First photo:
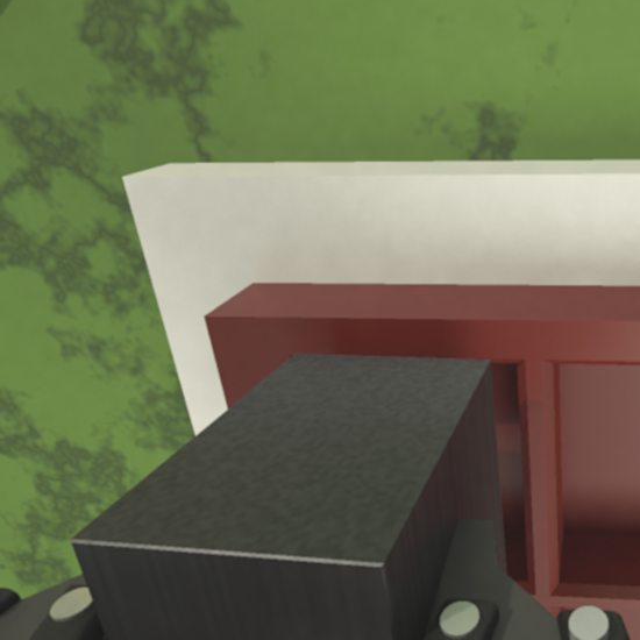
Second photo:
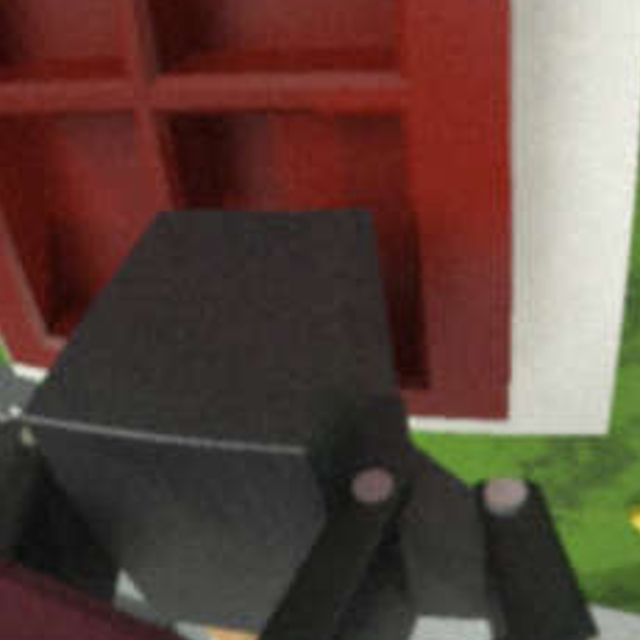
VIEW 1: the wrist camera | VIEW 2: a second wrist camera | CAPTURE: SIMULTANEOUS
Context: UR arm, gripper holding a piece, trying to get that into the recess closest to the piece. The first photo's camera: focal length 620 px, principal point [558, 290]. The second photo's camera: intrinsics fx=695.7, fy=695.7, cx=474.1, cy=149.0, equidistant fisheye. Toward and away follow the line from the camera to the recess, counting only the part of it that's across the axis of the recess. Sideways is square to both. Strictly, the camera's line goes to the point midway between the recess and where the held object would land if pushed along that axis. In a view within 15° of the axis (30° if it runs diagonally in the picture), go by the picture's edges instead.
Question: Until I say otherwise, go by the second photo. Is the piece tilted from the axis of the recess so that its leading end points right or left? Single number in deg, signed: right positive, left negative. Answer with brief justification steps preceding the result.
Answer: Leading end at [288, 329]
30 mm back along its center line: [245, 455]
If it were straight, that would be at [233, 450]
The difference has a component of 13.1 px right
At about 6.66 px/mm, that's 13.1 / 6.66 = 2.0 mm
Its tail end leans asin(2.0 / 30) = 4° that way, so its leading end points left
Answer: -4

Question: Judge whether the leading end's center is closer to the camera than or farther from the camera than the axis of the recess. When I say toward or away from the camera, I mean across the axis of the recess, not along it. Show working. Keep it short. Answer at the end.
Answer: The second photo: leading end at [288, 329], recess at [295, 262]
The first photo: leading end at [407, 474], recess at [421, 484]
Let g be the gap along the axis, d the offset away from the second photo's camera, and s the offset to the right in the second photo
s ≈ 4.2 mm
In the second photo it looks 11.5 mm out along the axis: 0.62 g + 0.78 d - 0.02 s = 11.5
In the first photo it looks -0.7 mm out along the axis: 0.67 g - 0.74 d - 0.08 s = -0.7
Solving: g = 8.4 mm, d = 8.1 mm
Answer: farther

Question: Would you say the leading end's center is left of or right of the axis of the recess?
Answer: right

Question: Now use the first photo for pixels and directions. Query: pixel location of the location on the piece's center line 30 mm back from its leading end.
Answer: [336, 596]

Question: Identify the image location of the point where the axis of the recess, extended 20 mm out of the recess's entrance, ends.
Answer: [391, 555]

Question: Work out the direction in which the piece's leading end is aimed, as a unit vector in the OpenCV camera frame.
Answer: [0.13, -0.34, 0.93]

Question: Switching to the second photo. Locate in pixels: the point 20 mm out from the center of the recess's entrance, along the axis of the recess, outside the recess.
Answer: [261, 329]

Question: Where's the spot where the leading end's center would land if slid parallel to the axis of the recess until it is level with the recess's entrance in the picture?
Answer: [300, 302]

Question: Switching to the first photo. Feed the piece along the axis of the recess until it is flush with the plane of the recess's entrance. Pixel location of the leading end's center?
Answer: [419, 448]
